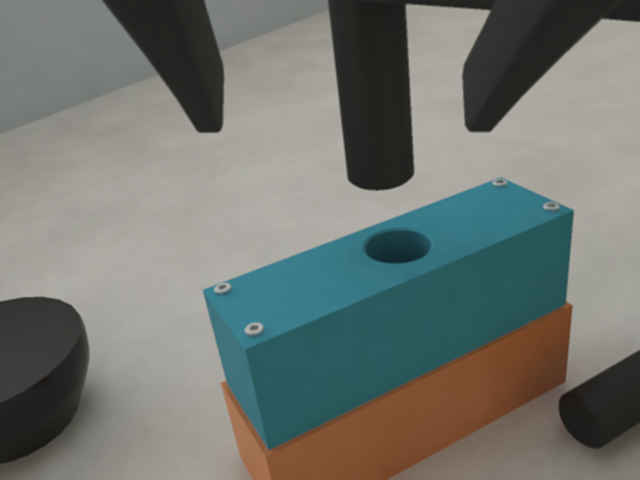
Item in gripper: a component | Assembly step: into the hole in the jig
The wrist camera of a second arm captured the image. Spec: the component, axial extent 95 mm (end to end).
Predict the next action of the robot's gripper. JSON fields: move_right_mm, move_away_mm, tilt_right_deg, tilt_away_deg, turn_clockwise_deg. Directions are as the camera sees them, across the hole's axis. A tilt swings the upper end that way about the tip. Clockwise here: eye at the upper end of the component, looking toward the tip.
{"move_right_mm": 3.9, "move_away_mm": -0.5, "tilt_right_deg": 0, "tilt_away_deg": 0, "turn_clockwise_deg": 0}
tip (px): x=381, y=177
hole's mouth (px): x=397, y=244
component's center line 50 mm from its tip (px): x=368, y=20
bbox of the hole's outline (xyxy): [365, 228, 431, 262]
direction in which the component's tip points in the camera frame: [0.12, 0.86, 0.50]
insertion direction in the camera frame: [0.12, 0.86, 0.50]
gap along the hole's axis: 25.8 mm
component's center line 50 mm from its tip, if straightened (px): x=368, y=20
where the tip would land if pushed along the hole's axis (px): x=386, y=244
